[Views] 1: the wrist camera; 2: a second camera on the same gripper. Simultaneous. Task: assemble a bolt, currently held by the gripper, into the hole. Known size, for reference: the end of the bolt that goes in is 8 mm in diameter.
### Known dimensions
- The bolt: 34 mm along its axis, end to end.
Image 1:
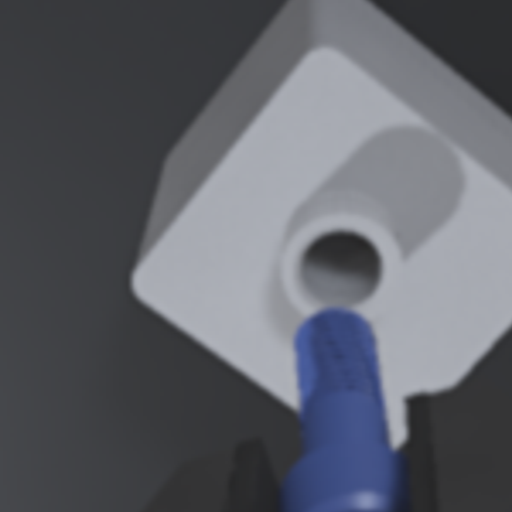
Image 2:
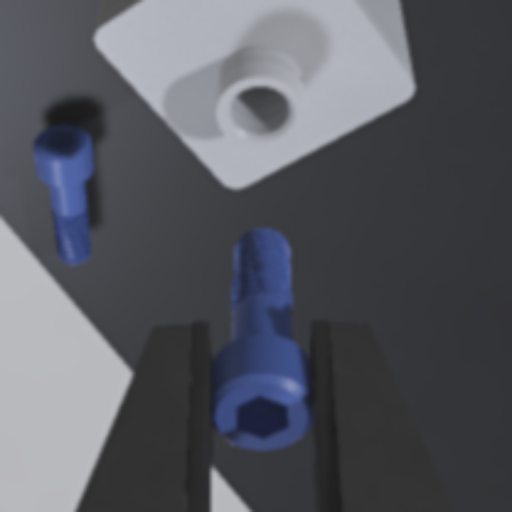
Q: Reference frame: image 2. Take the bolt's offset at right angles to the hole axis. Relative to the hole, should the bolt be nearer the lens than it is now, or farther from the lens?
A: Nearer
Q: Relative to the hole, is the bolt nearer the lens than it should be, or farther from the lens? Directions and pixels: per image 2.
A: Farther
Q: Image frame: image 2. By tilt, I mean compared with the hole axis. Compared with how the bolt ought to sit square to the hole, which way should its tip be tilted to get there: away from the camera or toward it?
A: Toward it
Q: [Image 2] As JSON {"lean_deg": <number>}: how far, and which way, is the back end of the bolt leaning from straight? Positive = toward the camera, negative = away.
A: {"lean_deg": 7.8}
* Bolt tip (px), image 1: [334, 340]
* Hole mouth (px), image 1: [342, 271]
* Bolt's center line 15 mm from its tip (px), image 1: [344, 429]
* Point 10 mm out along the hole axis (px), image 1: [343, 305]
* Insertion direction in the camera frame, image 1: [-0.02, -0.46, 0.89]
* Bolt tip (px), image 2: [262, 250]
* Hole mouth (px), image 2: [260, 113]
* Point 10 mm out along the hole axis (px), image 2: [260, 154]
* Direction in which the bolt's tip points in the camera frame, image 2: [0.02, -0.60, 0.80]
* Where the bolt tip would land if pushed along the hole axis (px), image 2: [260, 132]
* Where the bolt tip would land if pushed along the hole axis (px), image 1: [331, 242]
